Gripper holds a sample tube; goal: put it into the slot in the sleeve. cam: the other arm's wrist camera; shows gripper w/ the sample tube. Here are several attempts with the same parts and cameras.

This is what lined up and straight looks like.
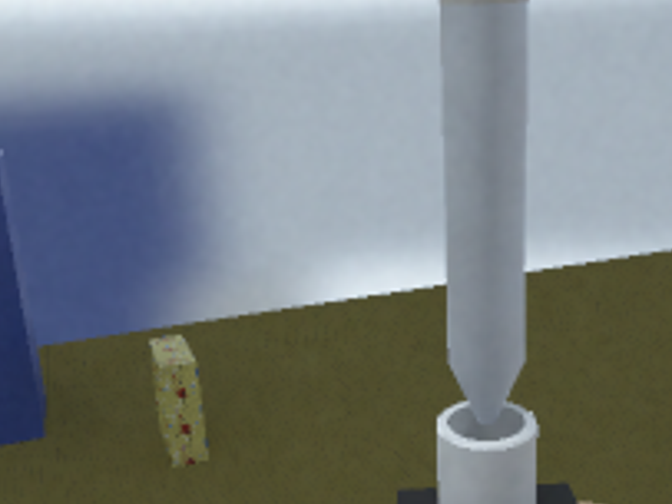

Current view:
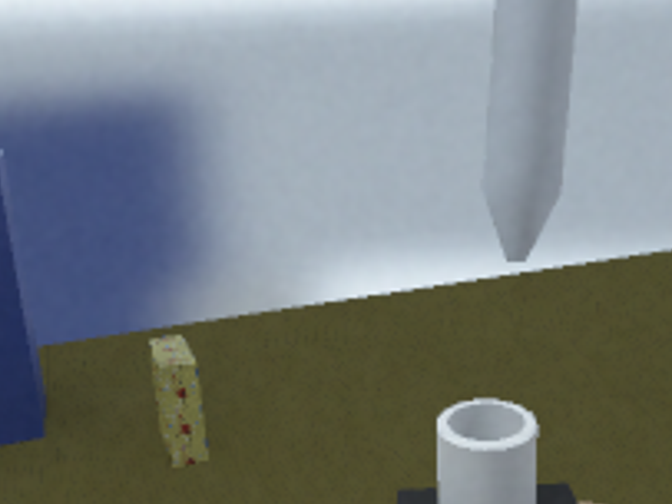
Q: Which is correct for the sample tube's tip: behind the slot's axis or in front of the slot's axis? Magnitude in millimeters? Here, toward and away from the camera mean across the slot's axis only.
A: behind, 2.9 mm
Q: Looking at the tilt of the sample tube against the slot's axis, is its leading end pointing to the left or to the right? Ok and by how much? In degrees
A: left, 4.1°
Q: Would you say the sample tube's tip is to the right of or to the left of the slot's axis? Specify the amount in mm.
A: right, 3.8 mm
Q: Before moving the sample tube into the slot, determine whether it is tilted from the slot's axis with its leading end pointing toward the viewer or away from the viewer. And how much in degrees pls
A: toward, 9.4°
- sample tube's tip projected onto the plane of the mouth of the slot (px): [514, 411]
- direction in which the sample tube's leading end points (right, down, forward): [-0.05, 0.98, 0.21]
